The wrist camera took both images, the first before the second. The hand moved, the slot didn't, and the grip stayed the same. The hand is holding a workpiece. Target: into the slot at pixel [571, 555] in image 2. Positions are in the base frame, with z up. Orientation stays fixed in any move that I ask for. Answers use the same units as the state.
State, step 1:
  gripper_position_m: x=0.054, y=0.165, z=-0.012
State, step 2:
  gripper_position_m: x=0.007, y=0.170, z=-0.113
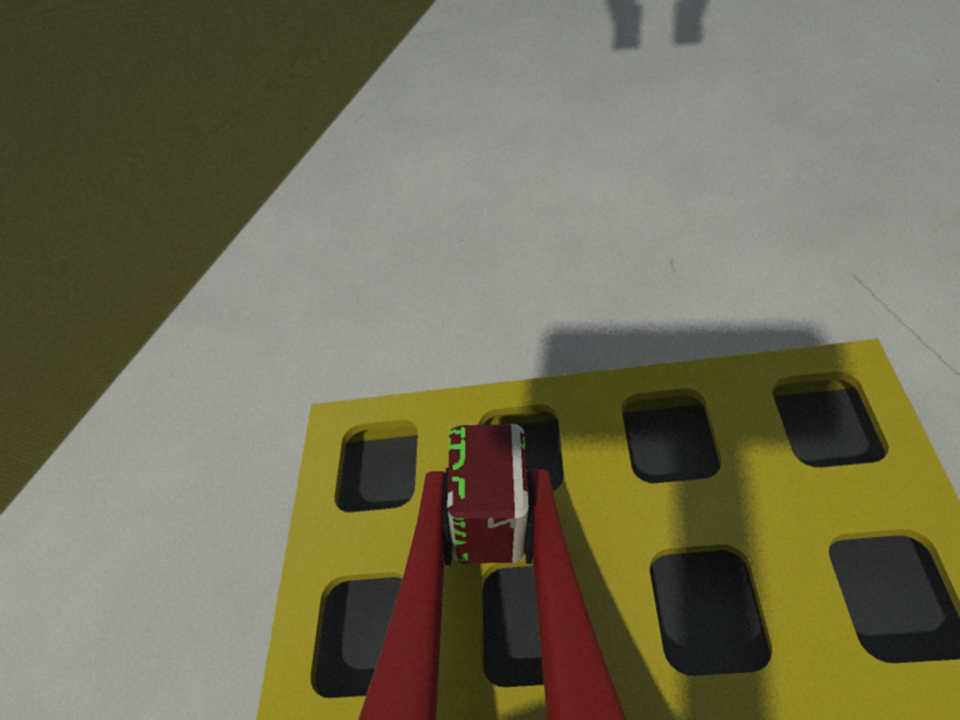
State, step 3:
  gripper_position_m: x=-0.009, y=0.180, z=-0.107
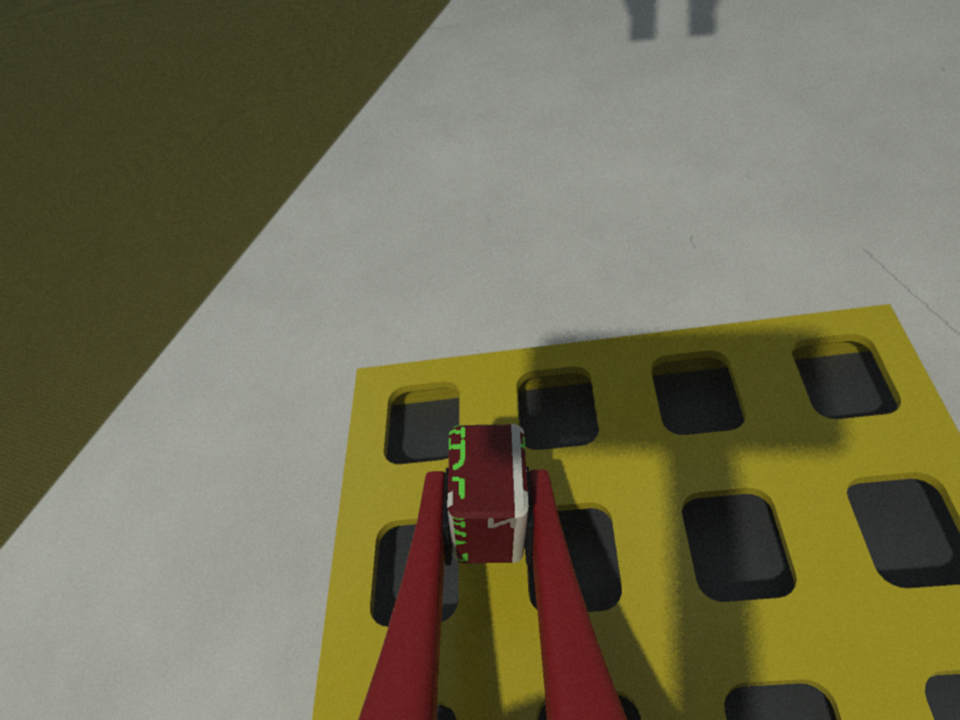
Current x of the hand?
-0.009 m
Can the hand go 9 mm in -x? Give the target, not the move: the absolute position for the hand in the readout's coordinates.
x=-0.018, y=0.180, z=-0.107
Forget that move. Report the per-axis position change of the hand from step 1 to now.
x=-0.063, y=0.015, z=-0.095
